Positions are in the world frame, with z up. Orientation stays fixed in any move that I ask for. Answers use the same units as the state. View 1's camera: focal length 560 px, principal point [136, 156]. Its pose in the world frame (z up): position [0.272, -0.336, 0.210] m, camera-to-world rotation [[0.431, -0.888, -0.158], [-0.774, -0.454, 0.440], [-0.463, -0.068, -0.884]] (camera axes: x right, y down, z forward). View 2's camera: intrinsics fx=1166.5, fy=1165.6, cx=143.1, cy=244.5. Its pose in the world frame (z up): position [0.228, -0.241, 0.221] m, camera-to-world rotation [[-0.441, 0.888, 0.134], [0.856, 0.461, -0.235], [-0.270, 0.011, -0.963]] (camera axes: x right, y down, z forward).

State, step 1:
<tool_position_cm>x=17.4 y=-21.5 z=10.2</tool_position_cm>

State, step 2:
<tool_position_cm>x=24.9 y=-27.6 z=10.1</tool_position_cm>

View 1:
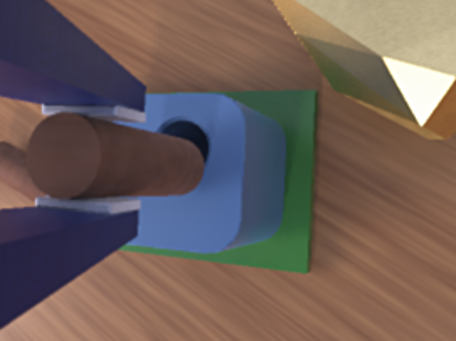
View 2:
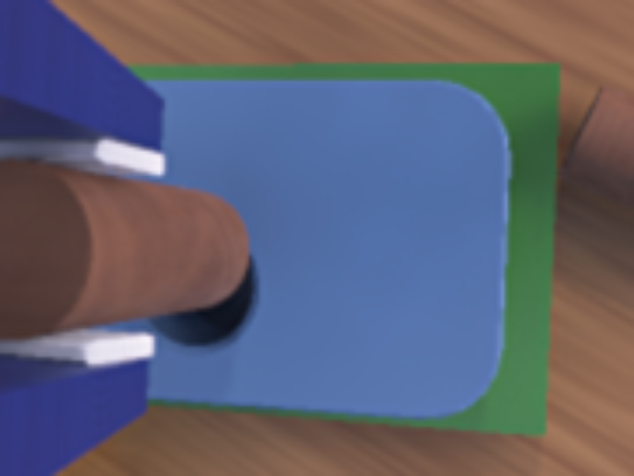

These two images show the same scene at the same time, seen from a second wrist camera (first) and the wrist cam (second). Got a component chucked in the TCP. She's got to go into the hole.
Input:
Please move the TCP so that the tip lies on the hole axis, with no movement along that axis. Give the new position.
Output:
x=25.4 y=-27.4 z=10.1
